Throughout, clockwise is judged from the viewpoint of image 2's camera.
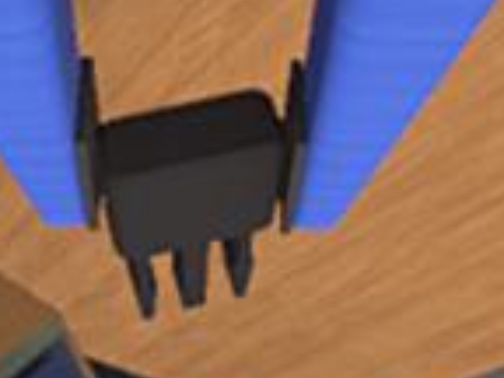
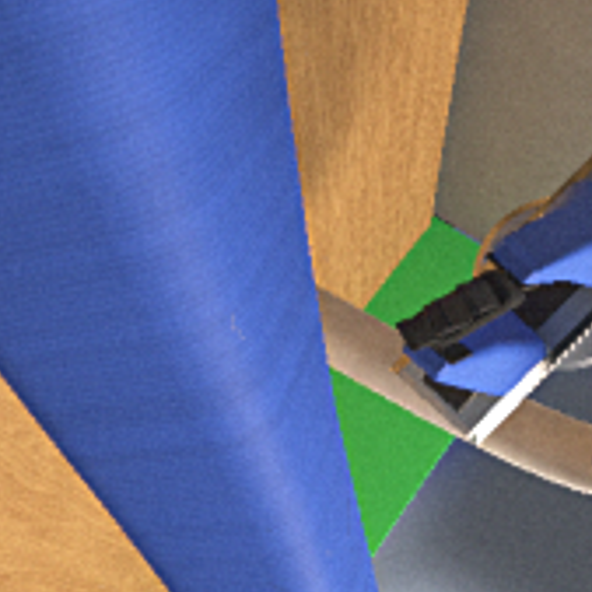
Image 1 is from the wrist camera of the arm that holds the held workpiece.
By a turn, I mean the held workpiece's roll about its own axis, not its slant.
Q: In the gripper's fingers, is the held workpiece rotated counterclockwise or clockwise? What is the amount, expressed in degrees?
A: clockwise, 16°

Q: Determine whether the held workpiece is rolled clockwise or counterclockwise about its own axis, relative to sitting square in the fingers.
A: clockwise
